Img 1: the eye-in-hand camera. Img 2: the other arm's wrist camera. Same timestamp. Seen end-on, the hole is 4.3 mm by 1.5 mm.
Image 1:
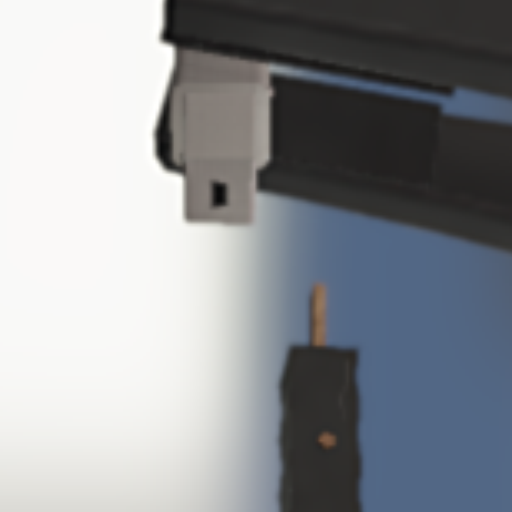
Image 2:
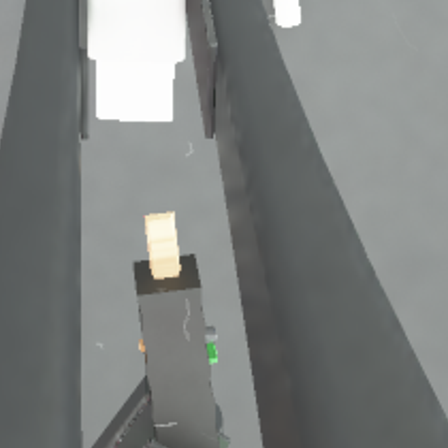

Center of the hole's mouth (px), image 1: [218, 194]
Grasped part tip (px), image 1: [317, 291]
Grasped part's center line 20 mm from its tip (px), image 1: [319, 465]
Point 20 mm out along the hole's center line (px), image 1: [215, 344]
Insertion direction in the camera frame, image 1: [0.01, -0.76, 0.64]
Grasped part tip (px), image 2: [159, 216]
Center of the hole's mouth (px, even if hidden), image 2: [135, 107]
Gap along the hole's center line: 10.2 mm
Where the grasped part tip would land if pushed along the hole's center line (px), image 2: [160, 149]
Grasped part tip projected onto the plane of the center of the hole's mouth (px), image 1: [315, 218]
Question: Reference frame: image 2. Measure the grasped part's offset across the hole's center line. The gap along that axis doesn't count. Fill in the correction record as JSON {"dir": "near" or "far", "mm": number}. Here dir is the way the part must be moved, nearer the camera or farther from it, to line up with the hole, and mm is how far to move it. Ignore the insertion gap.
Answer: {"dir": "far", "mm": 10.4}
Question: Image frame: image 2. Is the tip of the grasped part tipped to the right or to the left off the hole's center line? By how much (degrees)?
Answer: Left, 7.3°
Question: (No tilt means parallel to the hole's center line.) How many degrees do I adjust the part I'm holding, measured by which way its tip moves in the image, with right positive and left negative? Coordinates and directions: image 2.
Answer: 7.3°
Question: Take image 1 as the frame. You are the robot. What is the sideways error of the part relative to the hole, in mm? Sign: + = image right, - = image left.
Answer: +10.4 mm
